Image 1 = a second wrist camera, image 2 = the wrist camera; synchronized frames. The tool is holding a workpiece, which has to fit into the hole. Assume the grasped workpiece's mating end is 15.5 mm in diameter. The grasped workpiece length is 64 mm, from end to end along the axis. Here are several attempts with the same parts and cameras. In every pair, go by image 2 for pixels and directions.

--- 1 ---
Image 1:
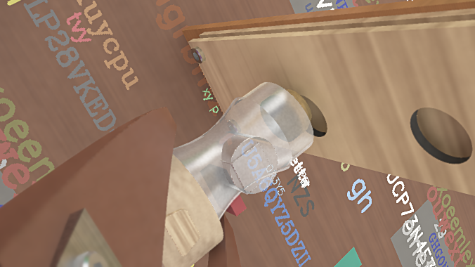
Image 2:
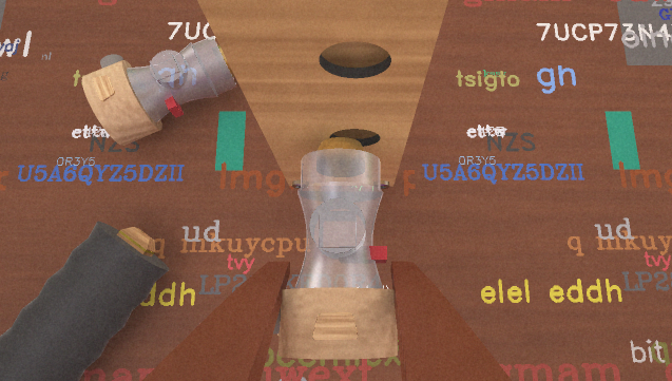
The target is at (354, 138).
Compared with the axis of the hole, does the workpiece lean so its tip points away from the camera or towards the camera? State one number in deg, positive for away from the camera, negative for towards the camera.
0
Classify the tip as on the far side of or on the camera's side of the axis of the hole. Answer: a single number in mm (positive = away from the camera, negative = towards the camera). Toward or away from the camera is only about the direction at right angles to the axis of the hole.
+1.5
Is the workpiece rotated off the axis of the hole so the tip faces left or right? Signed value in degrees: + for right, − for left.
0
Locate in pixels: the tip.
(341, 144)
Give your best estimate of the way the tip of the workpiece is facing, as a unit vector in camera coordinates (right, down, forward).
[0.00, -0.97, 0.26]

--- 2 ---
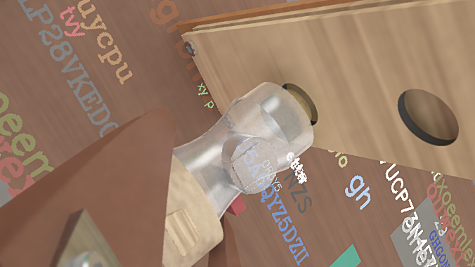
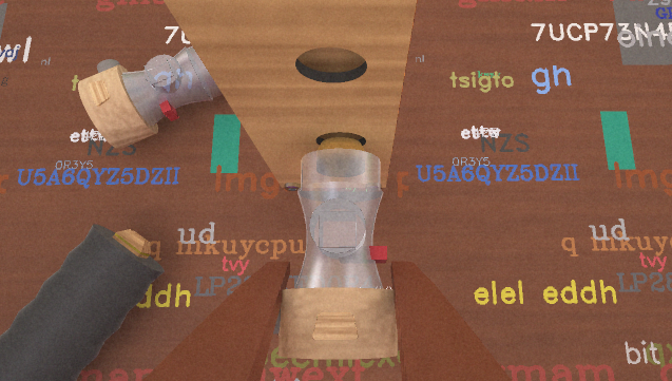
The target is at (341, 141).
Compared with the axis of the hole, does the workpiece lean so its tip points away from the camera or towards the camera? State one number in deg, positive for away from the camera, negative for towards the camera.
0
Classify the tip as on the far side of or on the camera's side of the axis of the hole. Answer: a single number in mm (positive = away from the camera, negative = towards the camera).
0.0
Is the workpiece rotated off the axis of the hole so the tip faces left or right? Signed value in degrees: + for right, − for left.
0
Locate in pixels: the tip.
(341, 144)
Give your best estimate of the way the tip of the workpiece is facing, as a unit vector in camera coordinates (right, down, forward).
[0.00, -0.97, 0.26]

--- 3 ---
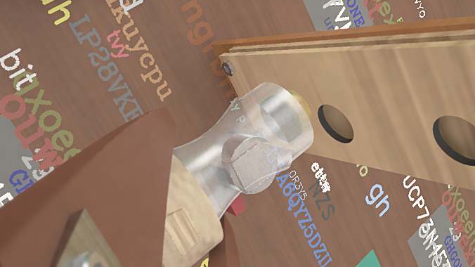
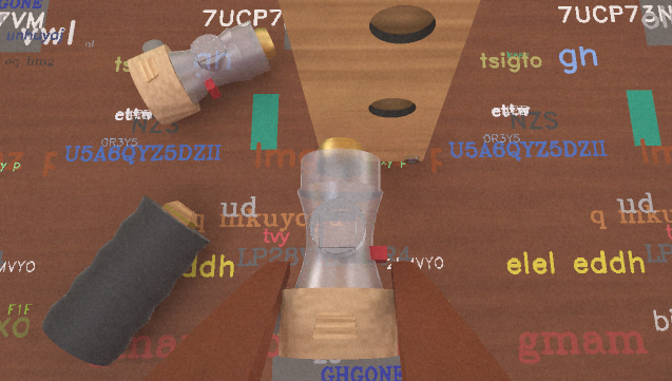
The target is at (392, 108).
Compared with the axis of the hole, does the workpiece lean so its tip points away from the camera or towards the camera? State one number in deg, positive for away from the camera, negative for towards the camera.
0
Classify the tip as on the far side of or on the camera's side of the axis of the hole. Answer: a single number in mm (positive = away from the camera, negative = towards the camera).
-5.4
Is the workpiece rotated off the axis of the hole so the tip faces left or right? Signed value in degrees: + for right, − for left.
0
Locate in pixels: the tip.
(341, 144)
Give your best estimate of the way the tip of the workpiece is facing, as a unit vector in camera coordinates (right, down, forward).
[0.00, -0.97, 0.26]

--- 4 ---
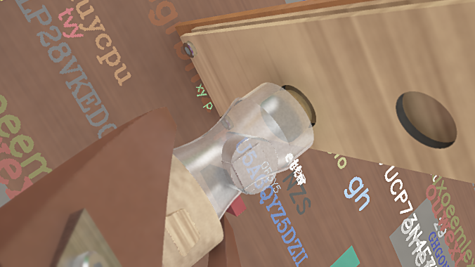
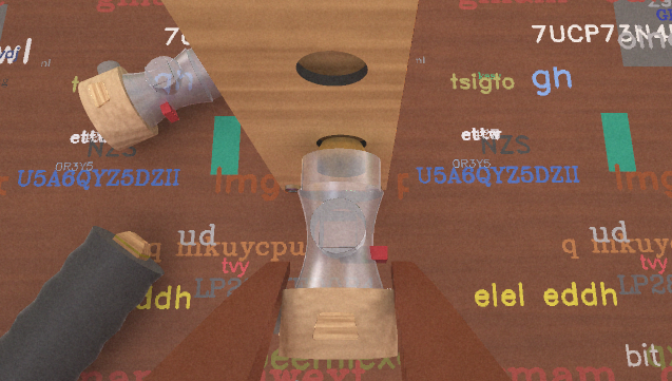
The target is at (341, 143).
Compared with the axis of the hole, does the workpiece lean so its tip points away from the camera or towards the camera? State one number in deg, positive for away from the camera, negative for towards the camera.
0
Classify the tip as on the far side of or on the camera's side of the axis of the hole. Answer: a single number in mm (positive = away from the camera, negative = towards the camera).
0.0
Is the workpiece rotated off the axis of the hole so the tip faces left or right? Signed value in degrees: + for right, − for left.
0
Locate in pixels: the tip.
(341, 144)
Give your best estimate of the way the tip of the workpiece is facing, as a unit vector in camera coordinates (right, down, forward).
[0.00, -0.97, 0.26]

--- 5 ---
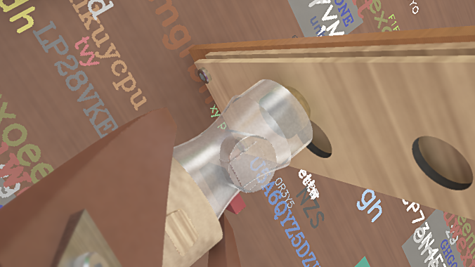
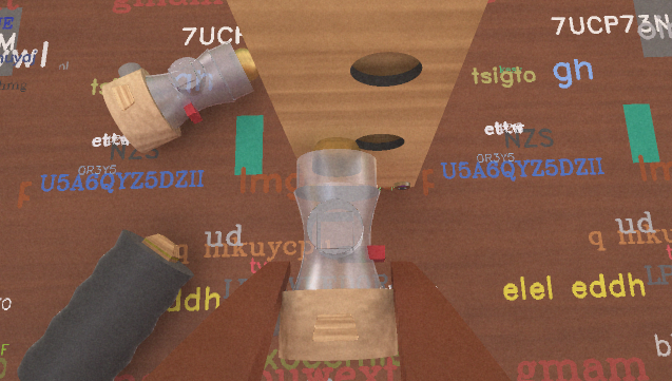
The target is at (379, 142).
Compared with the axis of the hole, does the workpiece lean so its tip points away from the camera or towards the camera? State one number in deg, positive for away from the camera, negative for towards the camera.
0
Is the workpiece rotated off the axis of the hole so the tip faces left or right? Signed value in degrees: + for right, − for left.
0
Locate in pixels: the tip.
(336, 144)
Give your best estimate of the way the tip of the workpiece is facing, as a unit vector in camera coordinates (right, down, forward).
[-0.02, -0.97, 0.24]

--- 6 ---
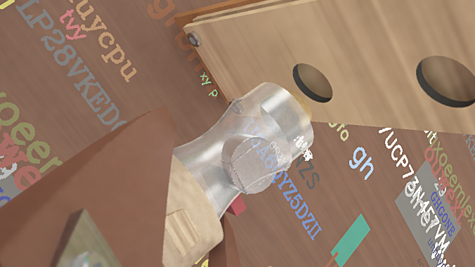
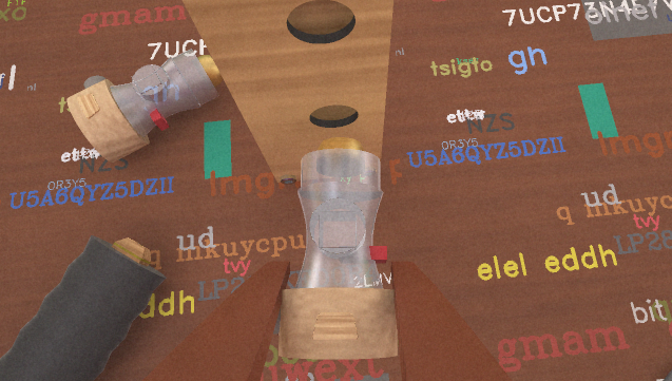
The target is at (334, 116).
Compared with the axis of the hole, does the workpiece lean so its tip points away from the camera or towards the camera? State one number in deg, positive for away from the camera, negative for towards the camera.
-4
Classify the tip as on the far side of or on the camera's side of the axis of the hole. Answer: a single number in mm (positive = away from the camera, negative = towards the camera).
-0.9
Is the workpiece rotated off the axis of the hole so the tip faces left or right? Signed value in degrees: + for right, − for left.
+6
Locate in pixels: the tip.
(341, 144)
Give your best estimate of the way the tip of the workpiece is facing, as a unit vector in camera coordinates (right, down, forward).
[0.00, -0.97, 0.26]
